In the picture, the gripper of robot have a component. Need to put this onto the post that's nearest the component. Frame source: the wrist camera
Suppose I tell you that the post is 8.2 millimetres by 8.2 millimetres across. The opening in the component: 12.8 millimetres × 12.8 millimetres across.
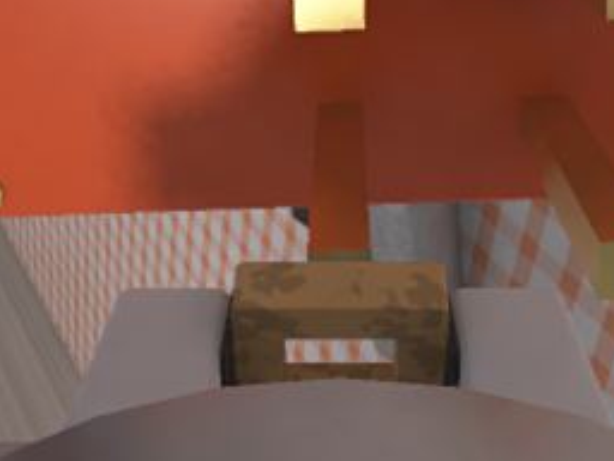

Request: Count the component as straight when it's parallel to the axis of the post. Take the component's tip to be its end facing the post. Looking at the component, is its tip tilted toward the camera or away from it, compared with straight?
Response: toward
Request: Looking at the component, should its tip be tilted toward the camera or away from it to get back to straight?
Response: away
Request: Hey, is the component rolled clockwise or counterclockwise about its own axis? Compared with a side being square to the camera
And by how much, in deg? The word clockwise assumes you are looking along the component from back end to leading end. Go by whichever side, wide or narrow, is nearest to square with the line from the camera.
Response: 0°
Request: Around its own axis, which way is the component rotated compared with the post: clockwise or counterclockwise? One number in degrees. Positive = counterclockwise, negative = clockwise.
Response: -2
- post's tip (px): (340, 280)
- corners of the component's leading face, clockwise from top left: (234, 260), (445, 260), (434, 388), (246, 388)
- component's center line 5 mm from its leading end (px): (340, 363)
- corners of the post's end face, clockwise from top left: (306, 252), (371, 249), (373, 308), (309, 310)
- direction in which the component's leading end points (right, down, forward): [0.00, -0.60, 0.80]
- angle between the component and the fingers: 22°
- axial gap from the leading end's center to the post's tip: 12 mm
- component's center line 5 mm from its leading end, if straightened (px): (340, 350)
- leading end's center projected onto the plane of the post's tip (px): (340, 278)
